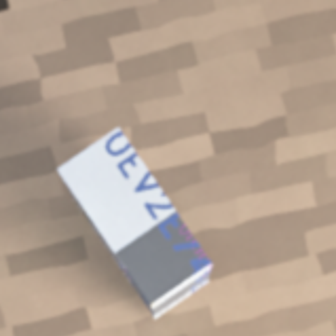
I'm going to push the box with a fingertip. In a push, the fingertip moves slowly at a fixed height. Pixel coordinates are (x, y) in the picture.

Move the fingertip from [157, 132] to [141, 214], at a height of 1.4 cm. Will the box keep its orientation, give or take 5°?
No
